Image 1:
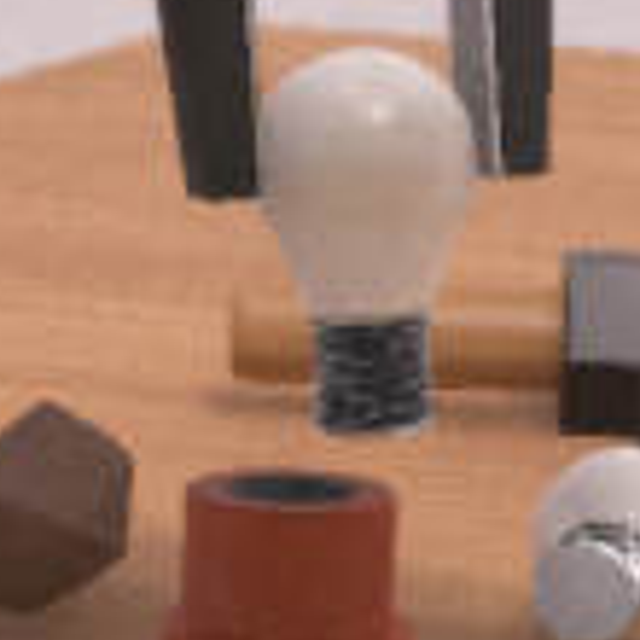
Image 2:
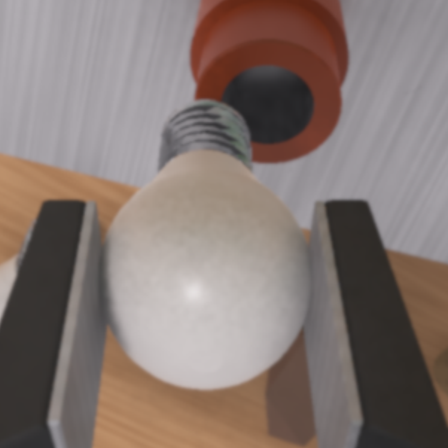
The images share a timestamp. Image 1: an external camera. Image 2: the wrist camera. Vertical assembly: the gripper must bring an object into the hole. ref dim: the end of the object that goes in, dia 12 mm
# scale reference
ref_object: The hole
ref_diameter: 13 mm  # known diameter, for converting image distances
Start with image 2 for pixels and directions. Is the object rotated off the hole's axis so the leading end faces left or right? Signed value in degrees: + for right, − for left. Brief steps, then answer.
Leading end at (205, 135)
30 mm back along its center line: (205, 306)
If it were straight, that would be at (178, 309)
The difference has a component of 26.4 px right
At about 10.23 px/mm, that's 26.4 / 10.23 = 2.6 mm
Its rear end leans asin(2.6 / 30) = 5° that way, so its leading end points left
Answer: -5
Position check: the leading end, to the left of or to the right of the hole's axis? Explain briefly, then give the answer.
Leading end at (205, 135), hole at (267, 106)
Gap along the axis ≈ 5.9 mm
Pushed straight in, it lands at (209, 111)
Its miss has a component of 57.7 px left
Scale that way ≈ 7.15 px/mm
Offset = 57.7 / 7.15 = 8.1 mm
Answer: Left
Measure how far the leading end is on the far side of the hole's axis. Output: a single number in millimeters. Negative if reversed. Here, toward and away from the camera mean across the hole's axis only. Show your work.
Image 2: leading end at (205, 135), hole at (267, 106)
Image 1: leading end at (374, 426), hole at (291, 489)
Let g be the gap along the axis, d the offset away from image 2's camera, and s the offset to the right in image 2
s ≈ -8.1 mm
In image 2 it looks 4.1 mm out along the axis: 0.53 g + 0.84 d + 0.06 s = 4.1
In image 1 it looks 6.4 mm out along the axis: 0.98 g + 0.21 d - 0.03 s = 6.4
Solving: g = 5.9 mm, d = 1.7 mm
Answer: 1.7
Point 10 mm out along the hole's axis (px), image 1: (295, 387)
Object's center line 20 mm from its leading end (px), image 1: (365, 221)
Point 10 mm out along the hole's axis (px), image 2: (266, 148)
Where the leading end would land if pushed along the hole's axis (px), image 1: (372, 486)
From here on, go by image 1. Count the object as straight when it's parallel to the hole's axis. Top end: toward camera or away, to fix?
away
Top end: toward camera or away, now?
toward
